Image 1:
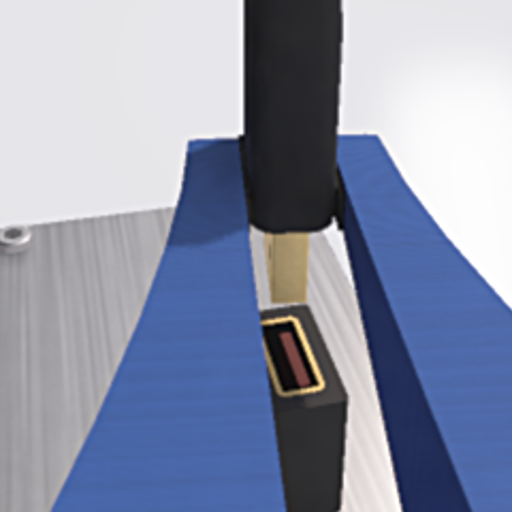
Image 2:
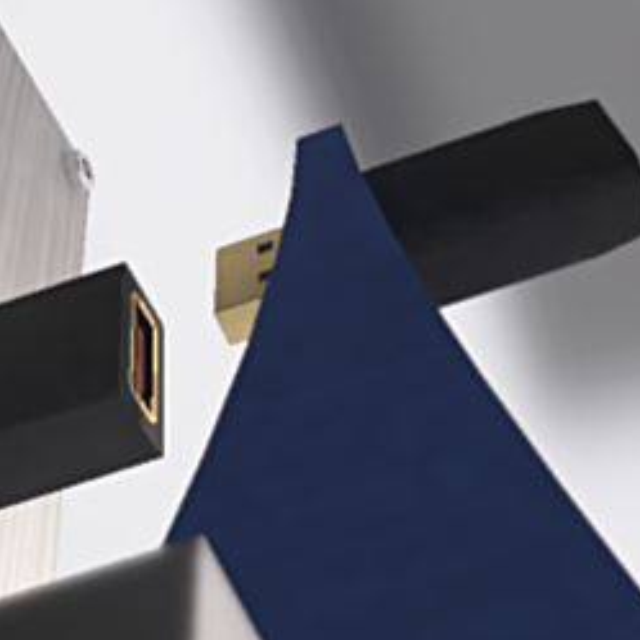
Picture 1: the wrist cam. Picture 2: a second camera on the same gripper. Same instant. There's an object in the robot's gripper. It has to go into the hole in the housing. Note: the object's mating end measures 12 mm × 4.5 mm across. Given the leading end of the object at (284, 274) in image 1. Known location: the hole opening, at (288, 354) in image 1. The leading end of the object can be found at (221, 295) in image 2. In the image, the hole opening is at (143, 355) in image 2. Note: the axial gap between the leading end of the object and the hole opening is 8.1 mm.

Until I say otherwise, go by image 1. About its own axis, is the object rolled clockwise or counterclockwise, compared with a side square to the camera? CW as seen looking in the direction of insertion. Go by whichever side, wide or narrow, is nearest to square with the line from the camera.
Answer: Counterclockwise
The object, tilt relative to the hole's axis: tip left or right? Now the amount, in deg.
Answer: 0°
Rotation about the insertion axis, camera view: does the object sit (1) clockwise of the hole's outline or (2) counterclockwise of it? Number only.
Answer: 1
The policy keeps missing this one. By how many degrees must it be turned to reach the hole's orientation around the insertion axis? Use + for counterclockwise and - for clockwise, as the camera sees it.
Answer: 10°
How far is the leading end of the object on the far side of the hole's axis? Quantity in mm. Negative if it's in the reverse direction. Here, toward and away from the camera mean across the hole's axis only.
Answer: 5.7
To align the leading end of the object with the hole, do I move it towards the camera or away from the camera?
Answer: Towards
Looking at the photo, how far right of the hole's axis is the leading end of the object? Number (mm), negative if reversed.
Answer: -0.7
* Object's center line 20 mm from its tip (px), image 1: (287, 138)
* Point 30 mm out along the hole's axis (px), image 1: (293, 149)
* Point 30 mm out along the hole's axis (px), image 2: (434, 259)
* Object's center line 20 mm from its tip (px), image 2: (407, 234)
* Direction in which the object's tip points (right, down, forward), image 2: [-0.94, 0.32, 0.08]
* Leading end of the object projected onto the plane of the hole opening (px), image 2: (147, 320)
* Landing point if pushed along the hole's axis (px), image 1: (283, 323)
